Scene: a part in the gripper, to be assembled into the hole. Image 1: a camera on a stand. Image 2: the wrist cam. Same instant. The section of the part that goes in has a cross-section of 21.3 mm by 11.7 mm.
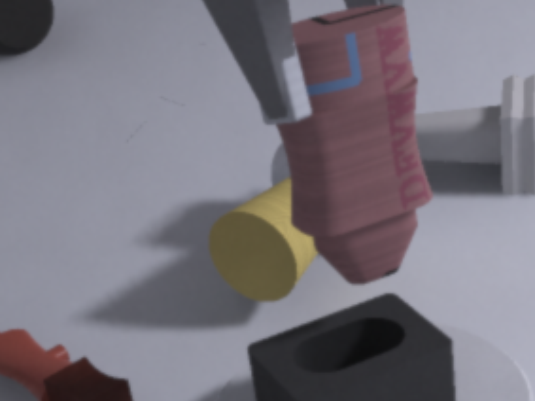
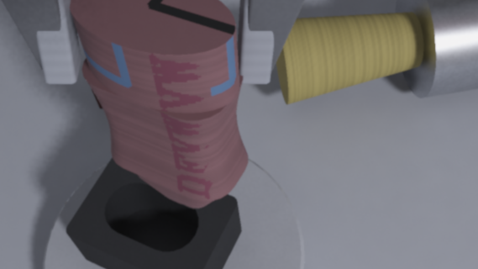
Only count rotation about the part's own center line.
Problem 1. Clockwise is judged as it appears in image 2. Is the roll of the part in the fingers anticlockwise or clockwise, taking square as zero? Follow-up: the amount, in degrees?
Clockwise, 31 degrees
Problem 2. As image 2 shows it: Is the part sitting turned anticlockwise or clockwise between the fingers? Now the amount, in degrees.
Clockwise, 31 degrees
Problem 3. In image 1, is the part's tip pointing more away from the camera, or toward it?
Away
